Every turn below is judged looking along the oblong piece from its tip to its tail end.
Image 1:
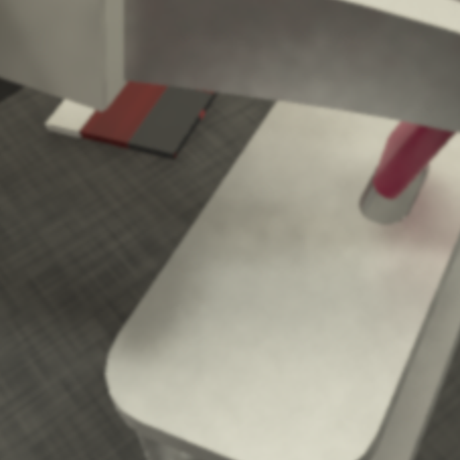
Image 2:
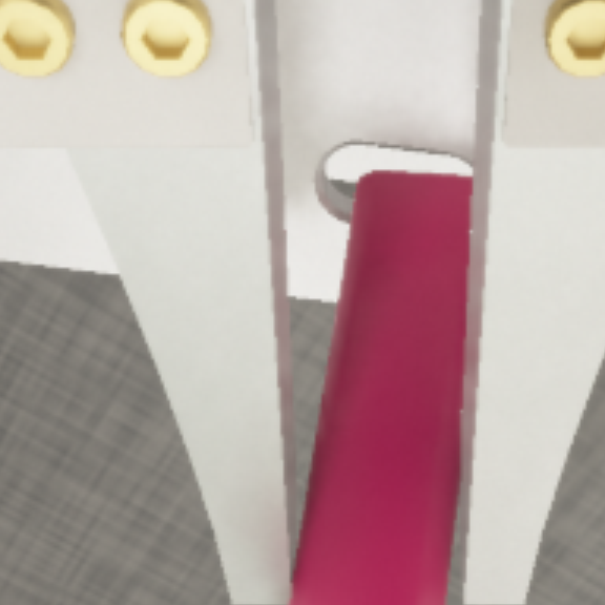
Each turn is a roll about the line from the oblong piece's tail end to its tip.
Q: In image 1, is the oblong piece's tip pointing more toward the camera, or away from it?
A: Away
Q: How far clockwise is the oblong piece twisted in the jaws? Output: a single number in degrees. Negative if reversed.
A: +3
